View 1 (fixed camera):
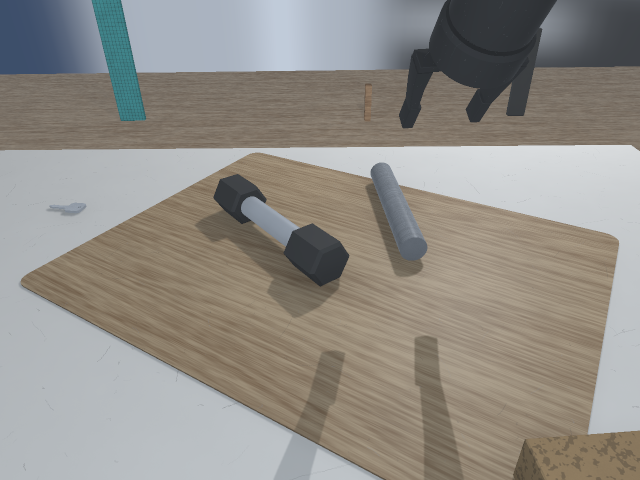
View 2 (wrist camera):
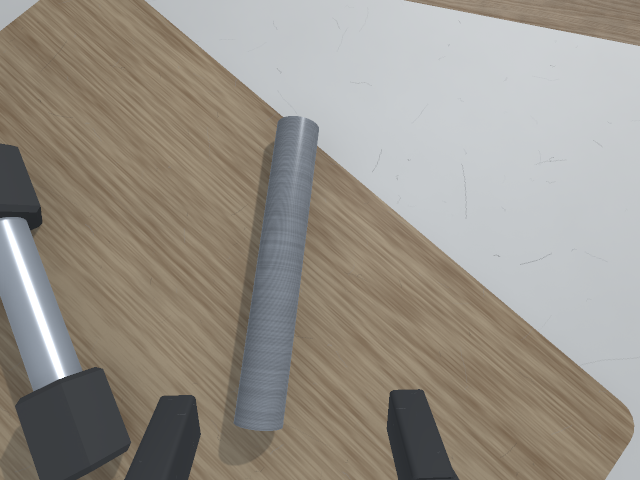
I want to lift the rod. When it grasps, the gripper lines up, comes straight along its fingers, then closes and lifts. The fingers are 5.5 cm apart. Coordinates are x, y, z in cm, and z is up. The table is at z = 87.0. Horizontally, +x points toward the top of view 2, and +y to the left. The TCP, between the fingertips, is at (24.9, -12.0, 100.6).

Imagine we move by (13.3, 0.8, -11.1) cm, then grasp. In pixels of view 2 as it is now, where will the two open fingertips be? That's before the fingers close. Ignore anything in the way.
(245, 151) and (334, 151)

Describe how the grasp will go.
It slips out of the fingers as they lift.
